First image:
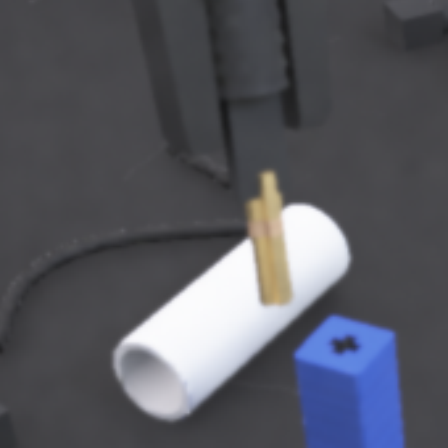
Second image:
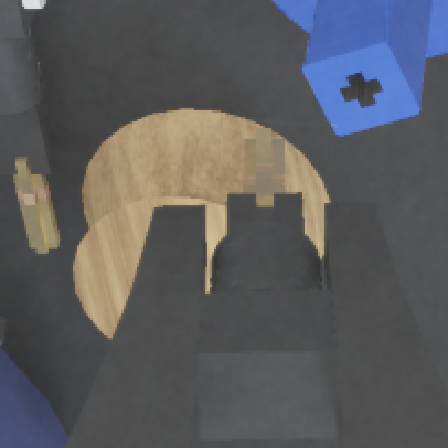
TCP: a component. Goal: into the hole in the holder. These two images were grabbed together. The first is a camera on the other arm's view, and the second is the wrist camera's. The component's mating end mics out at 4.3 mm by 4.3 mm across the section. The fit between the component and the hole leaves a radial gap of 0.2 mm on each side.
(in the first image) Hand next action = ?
Swing the component's rear end 16° toward the viewer, pivoting on its tip. Twist it 23° anticlockwise, as seen from its rear end. Move the component 8.1 mm to the right and 4.4 mm away from the viewer. Then push it straight in.
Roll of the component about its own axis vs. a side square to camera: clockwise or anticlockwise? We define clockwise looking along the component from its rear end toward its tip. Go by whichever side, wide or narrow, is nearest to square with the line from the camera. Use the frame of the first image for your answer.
anticlockwise
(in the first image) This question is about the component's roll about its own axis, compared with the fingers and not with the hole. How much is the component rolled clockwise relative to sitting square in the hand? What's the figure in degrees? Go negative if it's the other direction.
0
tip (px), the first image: x=276, y=301
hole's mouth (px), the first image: x=344, y=344
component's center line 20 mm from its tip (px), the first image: x=256, y=149
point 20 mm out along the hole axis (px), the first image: x=330, y=219
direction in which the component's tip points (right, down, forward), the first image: [0.07, 0.93, 0.37]
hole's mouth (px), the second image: x=361, y=90
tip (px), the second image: x=264, y=145
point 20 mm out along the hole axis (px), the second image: x=343, y=206
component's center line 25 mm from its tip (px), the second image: x=265, y=253
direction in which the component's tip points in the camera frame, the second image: [-0.03, -0.38, 0.93]
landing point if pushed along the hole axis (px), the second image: x=278, y=82
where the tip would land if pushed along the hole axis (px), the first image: x=286, y=371
